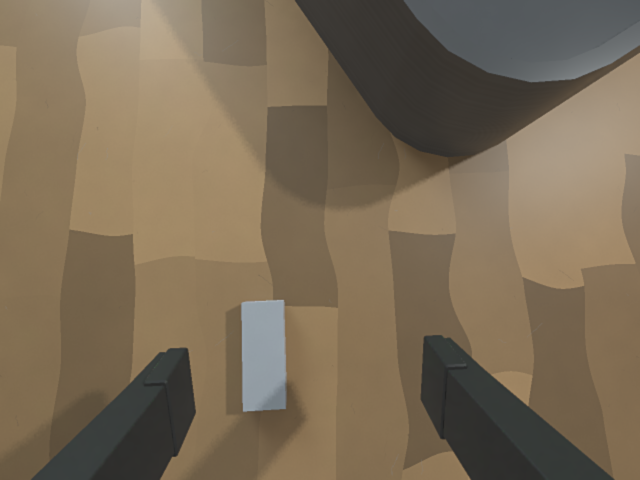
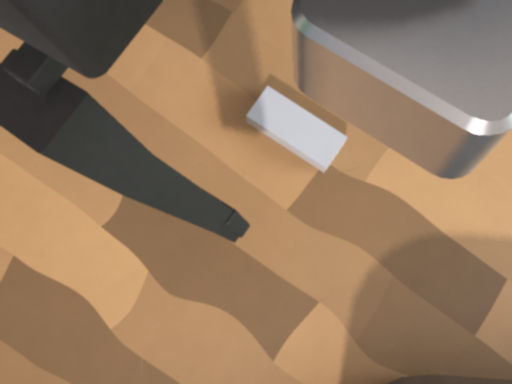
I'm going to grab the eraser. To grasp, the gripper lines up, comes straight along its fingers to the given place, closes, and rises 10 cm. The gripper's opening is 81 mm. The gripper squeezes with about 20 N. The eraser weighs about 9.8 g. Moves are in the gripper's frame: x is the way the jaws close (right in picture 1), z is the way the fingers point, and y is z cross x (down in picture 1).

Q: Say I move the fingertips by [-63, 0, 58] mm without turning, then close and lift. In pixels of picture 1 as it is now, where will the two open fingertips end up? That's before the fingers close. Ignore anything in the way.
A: [104, 315] and [263, 308]

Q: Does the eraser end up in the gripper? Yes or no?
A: No

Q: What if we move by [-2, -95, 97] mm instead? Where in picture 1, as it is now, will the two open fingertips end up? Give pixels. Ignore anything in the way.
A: [226, 127] and [367, 124]

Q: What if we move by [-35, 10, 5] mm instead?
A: [102, 403] and [325, 390]
